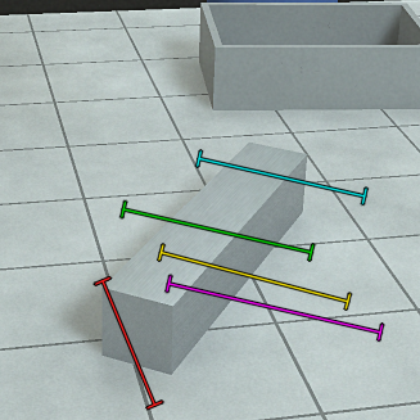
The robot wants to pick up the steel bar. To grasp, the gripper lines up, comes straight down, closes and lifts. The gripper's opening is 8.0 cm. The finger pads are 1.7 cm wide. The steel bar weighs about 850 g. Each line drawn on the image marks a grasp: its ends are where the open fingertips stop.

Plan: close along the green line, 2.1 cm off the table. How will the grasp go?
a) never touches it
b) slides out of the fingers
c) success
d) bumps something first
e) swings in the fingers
c
